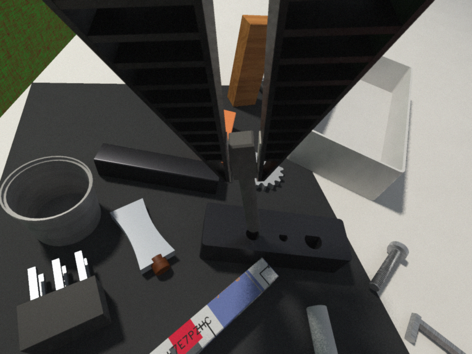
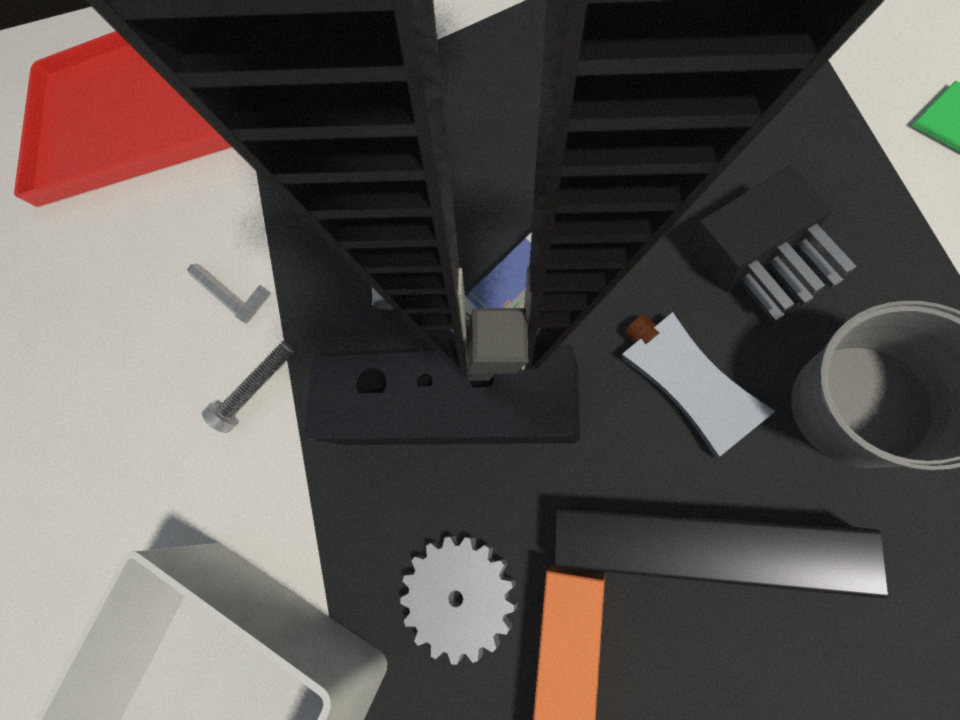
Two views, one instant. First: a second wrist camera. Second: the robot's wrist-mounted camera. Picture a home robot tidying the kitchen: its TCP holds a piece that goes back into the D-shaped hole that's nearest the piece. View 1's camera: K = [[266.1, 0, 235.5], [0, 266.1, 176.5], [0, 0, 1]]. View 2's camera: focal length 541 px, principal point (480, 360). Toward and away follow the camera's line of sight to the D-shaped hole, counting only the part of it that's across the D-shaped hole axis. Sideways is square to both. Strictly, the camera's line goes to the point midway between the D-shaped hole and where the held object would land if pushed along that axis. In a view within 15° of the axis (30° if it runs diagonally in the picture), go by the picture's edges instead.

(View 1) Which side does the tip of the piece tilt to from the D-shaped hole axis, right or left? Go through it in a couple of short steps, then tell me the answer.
Tip at (253, 226)
50 mm back along its center line: (245, 174)
If it were straight, that would be at (275, 182)
The difference has a component of 30.3 px left
At about 1.86 px/mm, that's 30.3 / 1.86 = 16.3 mm
Its rear end leans asin(16.3 / 50) = 19° that way, so its tip points right
=> Right
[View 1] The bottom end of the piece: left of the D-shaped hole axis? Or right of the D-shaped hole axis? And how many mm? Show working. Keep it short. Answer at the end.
Tip at (253, 226), D-shaped hole at (252, 233)
Gap along the axis ≈ 10.1 mm
Pushed straight in, it lands at (250, 233)
Its miss has a component of 2.2 px left
Scale that way ≈ 1.43 px/mm
Offset = 2.2 / 1.43 = 1.5 mm
=> 1.5 mm left
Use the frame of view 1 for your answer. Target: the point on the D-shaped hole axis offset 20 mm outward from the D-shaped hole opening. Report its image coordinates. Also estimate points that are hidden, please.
(259, 219)
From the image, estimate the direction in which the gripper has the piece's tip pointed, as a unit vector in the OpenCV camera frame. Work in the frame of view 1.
[0.13, 0.71, 0.70]
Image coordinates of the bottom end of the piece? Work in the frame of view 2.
(478, 373)
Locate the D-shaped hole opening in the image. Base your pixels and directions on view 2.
(481, 379)
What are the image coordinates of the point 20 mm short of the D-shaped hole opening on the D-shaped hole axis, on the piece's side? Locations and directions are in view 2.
(467, 367)
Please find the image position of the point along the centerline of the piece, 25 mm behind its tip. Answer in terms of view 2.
(484, 364)
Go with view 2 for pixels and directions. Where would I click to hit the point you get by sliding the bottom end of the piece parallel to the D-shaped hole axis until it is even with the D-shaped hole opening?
(485, 379)
